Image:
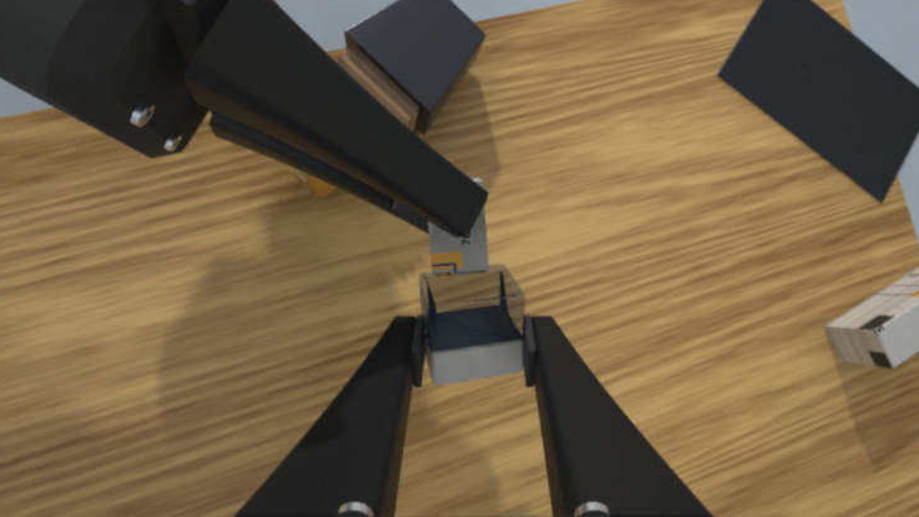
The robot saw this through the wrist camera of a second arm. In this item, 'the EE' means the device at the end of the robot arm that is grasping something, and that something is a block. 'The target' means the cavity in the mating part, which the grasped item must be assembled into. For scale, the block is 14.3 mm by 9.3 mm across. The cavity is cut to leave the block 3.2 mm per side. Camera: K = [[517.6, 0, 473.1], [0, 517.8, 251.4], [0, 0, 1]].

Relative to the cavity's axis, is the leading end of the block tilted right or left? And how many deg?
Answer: 3 degrees right

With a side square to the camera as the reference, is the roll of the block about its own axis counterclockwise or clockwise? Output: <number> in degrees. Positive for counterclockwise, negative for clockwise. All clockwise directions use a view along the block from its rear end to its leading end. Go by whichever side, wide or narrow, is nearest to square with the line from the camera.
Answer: -2

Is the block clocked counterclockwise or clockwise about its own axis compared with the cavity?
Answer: Clockwise

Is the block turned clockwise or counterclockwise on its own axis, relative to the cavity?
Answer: Clockwise

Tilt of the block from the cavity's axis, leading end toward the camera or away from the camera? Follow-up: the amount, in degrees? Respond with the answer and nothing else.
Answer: 20 degrees toward

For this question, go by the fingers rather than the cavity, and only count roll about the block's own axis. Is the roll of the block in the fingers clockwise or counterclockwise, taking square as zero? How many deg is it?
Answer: 23 degrees clockwise
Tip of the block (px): (461, 273)
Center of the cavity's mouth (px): (469, 283)
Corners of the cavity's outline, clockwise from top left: (426, 275), (499, 266), (516, 292), (435, 303)
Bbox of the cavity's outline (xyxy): [426, 266, 516, 303]
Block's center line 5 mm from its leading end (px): (460, 254)
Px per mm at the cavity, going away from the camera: 1.8
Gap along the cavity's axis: 3.5 mm
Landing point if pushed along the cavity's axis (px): (461, 284)
